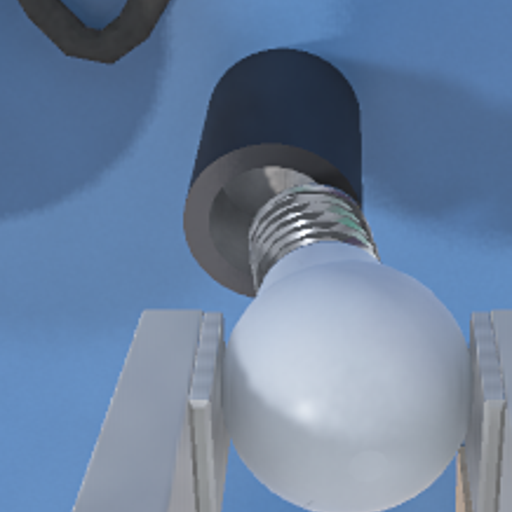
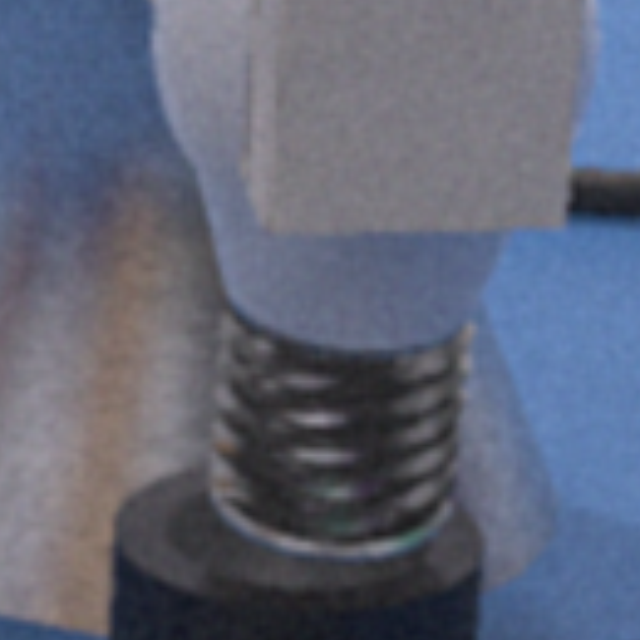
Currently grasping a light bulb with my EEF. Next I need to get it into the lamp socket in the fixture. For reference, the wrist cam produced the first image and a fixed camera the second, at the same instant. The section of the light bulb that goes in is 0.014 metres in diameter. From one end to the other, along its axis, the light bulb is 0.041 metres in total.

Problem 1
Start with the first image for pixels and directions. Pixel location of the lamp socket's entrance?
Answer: (273, 224)
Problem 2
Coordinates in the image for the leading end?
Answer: (307, 235)
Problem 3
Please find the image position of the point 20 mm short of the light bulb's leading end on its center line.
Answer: (333, 332)
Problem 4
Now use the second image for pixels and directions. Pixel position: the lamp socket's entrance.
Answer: (298, 532)
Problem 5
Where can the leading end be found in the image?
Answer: (329, 500)
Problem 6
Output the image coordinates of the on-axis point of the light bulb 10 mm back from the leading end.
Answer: (345, 346)
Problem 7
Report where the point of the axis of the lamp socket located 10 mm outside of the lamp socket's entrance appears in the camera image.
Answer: (308, 368)
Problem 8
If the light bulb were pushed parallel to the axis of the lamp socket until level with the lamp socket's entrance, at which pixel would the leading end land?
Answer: (326, 562)
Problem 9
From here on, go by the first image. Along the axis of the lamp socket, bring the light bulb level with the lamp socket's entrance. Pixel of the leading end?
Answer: (308, 219)
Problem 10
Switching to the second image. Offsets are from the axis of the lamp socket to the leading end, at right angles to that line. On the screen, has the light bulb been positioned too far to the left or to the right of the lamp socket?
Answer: It has been positioned too far to the right.
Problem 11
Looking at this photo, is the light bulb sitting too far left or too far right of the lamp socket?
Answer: It's sitting too far right.
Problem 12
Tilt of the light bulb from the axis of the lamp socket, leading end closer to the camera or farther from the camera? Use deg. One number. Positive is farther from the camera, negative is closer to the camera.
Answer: 9
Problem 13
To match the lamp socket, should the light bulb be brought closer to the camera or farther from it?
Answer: Farther
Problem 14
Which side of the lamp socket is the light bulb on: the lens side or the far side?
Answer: the lens side
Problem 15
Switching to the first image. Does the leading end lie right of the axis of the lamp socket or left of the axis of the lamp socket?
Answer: right
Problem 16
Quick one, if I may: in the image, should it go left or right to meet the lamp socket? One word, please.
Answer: left
